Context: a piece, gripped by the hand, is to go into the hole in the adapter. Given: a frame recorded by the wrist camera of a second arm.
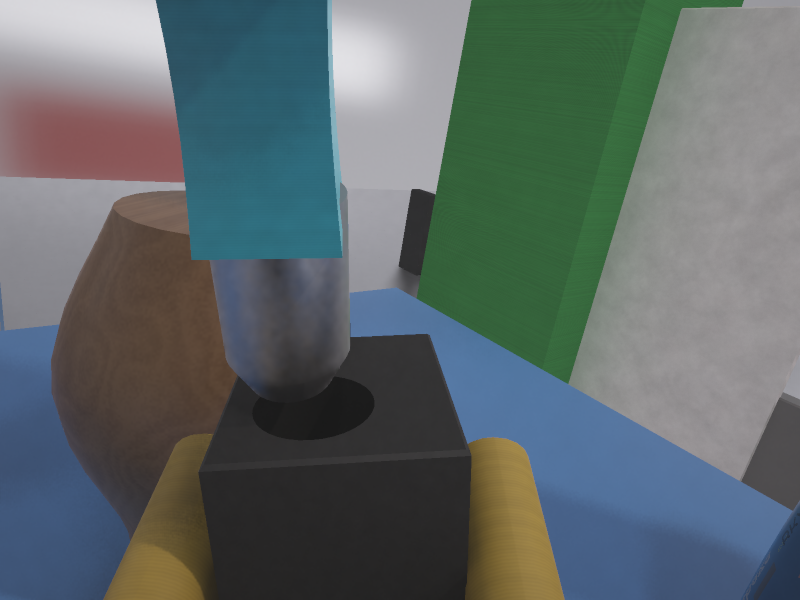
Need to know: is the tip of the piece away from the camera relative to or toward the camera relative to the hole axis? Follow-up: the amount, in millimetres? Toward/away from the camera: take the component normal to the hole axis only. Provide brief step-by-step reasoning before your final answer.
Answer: Leading end at [291, 375], hole at [314, 404]
Gap along the axis ≈ 3.5 mm
Pushed straight in, it lands at [293, 400]
Its miss has a component of 6.3 px away from the camera
Scale that way ≈ 4.3 px/mm
Offset = 6.3 / 4.3 = 1.5 mm
=> Away, 1.5 mm
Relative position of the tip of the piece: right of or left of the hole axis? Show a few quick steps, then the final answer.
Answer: Leading end at [291, 375], hole at [314, 404]
Gap along the axis ≈ 3.5 mm
Pushed straight in, it lands at [293, 400]
Its miss has a component of 19.9 px left
Scale that way ≈ 8.51 px/mm
Offset = 19.9 / 8.51 = 2.3 mm
=> Left
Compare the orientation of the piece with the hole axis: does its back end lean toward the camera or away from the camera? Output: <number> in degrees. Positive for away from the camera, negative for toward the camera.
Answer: -11
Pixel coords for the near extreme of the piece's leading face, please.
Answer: [293, 402]
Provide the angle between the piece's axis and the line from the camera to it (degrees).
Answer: 51°
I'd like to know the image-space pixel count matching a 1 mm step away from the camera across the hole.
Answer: 4.4
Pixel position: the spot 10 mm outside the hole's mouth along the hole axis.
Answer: [308, 326]
